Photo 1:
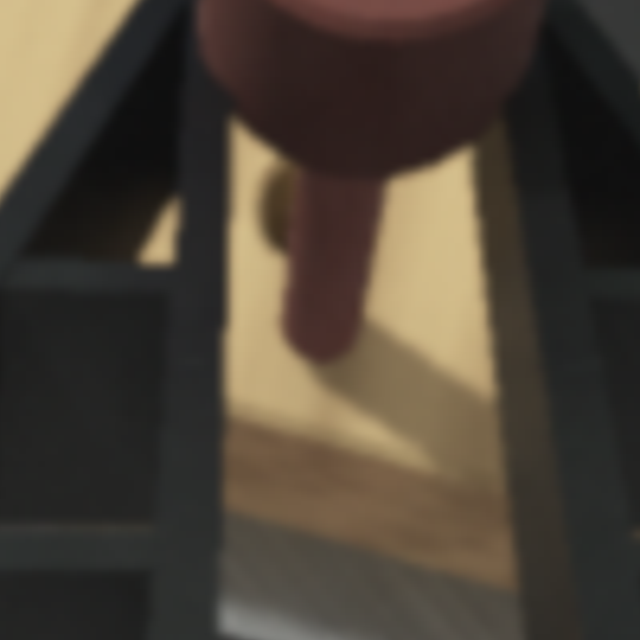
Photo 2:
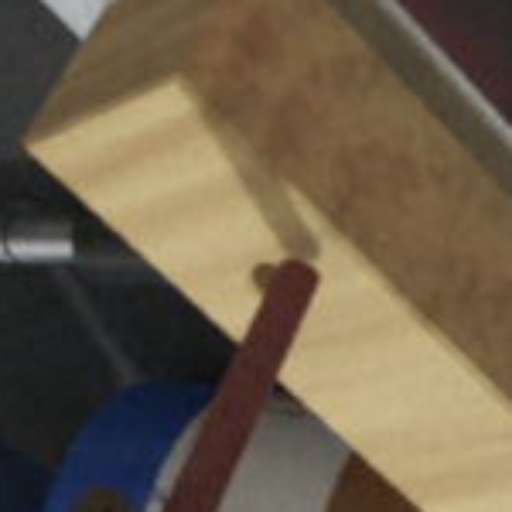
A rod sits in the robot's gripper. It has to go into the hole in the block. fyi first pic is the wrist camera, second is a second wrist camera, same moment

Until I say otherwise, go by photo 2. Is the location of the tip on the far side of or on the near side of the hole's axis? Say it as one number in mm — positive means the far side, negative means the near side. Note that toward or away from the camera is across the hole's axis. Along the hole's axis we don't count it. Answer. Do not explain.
-6
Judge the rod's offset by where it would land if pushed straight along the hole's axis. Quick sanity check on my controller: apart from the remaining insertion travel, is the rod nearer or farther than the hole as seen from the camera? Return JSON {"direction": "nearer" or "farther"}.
{"direction": "nearer"}
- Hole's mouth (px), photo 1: (314, 207)
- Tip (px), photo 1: (320, 322)
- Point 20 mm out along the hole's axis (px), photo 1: (332, 63)
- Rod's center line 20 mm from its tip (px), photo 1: (341, 185)
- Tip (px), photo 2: (299, 273)
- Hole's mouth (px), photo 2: (276, 285)
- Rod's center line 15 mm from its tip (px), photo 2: (234, 412)
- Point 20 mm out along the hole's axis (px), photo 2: (191, 468)
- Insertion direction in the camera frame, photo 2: [0.34, -0.73, 0.59]
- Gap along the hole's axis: 2 mm
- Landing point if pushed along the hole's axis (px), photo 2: (306, 257)
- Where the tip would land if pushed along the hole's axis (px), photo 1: (319, 333)
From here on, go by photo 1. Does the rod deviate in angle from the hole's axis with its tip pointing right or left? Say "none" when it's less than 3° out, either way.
none
